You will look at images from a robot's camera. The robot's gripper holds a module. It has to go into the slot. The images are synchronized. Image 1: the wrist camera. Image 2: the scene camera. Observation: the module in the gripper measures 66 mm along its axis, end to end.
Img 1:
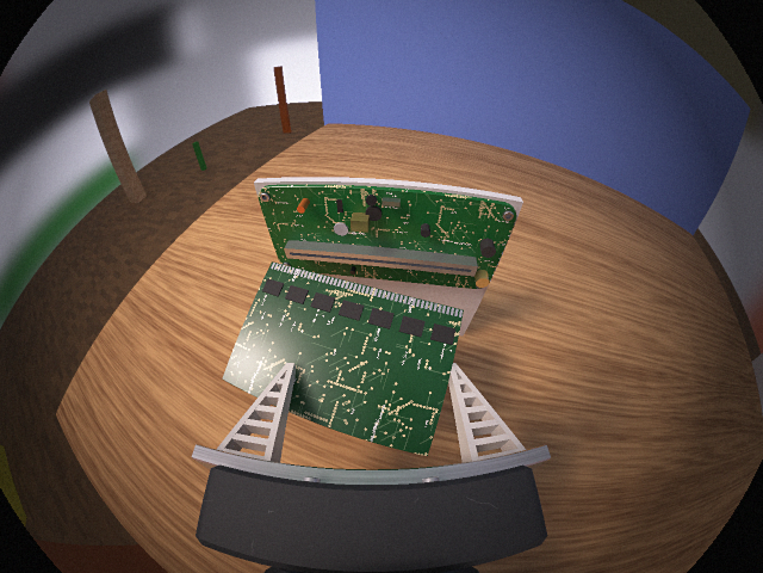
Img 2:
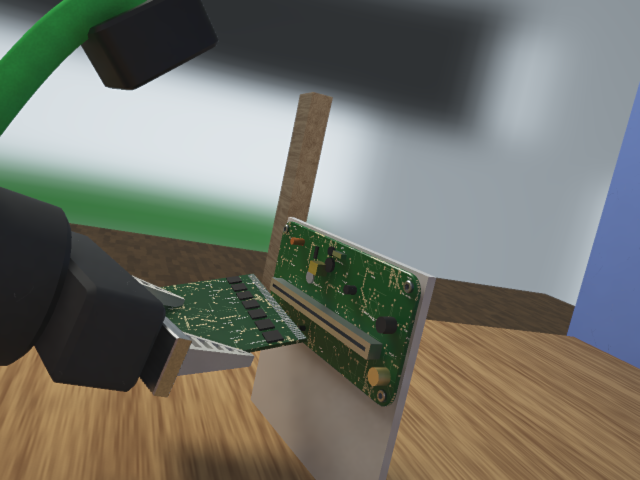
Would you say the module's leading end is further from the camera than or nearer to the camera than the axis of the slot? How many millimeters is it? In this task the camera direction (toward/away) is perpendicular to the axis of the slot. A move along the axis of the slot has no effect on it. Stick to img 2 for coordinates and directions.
further, 5 mm
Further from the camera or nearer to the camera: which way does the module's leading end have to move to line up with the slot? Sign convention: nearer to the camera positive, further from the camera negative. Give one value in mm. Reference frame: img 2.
+5
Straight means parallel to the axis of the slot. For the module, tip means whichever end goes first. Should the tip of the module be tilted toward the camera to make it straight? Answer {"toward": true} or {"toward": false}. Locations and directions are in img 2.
{"toward": false}
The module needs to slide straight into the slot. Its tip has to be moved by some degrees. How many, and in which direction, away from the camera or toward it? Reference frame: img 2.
13.9 degrees, away from the camera.
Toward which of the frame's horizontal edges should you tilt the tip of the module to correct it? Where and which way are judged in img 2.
Toward the bottom edge
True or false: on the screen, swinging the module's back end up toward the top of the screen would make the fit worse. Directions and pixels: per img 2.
False
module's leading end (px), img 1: (359, 284)
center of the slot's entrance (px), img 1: (377, 261)
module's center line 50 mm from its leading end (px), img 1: (324, 387)
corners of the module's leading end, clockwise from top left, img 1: (275, 262), (458, 308), (457, 309), (276, 263)
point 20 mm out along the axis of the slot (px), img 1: (372, 291)
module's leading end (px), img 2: (276, 302)
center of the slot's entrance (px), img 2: (312, 312)
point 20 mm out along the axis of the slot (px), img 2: (278, 310)
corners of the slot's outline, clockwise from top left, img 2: (274, 284), (362, 345), (361, 349), (273, 287)
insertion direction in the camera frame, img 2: [0.84, 0.11, 0.52]
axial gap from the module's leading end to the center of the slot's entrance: 19 mm
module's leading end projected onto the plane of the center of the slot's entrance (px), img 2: (307, 303)
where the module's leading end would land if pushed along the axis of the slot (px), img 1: (366, 256)
